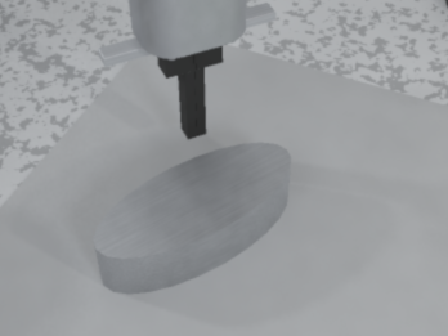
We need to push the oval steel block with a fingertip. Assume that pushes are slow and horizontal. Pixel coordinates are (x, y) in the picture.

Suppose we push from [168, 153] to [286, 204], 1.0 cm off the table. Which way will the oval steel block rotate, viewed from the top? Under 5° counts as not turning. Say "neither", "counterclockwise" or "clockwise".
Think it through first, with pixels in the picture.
In the picture, it goes mostly right.
The center of mass is at [197, 215]. Projected to the push's height, it's at [197, 222].
The push's line passes above the center of mass.
Pushing right, above the center of mass, turns it clockwise.
Answer: clockwise
